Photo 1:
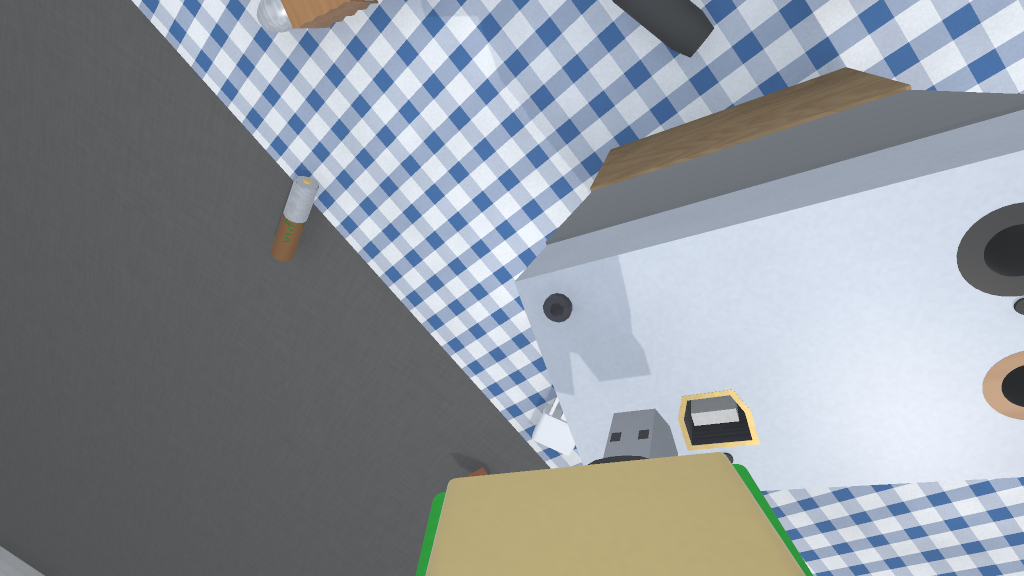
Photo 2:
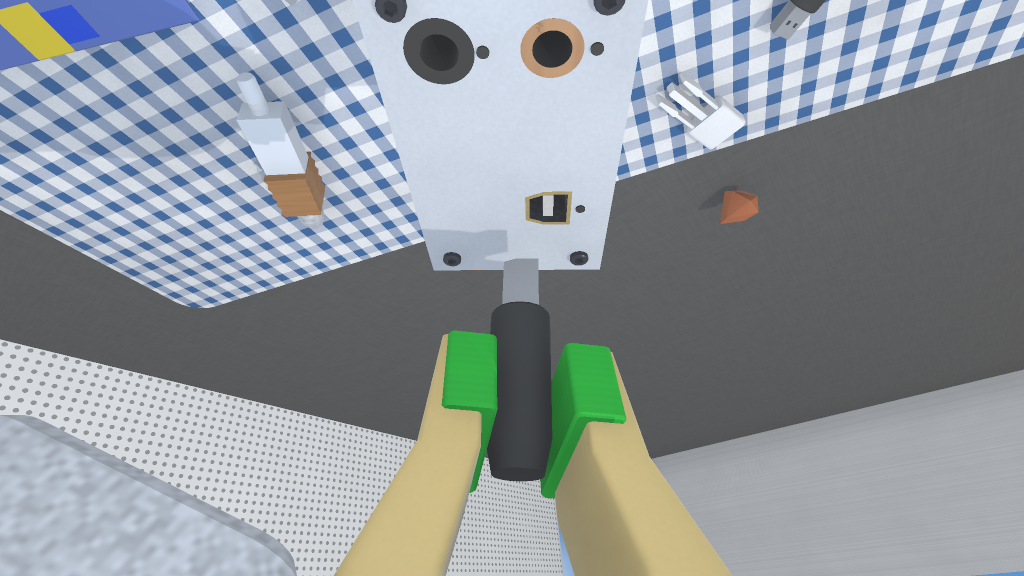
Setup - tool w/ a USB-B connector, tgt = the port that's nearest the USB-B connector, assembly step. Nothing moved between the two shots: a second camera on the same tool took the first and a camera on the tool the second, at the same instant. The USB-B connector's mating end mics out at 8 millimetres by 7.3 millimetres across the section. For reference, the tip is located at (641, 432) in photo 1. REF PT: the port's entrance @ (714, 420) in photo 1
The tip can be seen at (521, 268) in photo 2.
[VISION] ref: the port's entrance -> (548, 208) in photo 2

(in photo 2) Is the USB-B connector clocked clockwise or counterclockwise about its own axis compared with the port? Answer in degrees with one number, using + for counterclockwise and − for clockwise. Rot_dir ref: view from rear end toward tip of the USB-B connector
-1
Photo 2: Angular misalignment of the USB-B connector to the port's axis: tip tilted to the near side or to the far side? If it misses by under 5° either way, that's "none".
none
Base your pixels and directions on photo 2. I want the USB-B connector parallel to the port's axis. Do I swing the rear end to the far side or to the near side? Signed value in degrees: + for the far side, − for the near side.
0
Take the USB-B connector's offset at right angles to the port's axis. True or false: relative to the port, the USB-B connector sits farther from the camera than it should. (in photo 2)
True
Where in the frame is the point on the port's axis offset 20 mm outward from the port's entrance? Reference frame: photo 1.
(721, 523)
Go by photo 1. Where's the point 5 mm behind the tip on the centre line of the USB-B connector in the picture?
(637, 456)
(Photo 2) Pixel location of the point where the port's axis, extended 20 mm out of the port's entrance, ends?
(549, 288)
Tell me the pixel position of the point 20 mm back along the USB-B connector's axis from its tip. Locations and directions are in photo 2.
(519, 352)
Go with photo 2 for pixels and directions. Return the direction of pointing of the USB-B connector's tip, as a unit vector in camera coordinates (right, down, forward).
[0.03, -0.84, 0.54]
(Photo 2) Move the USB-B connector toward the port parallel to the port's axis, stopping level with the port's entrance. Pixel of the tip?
(521, 234)
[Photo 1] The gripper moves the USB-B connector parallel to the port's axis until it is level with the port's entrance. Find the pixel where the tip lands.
(647, 394)
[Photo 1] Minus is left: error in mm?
-9.8 mm
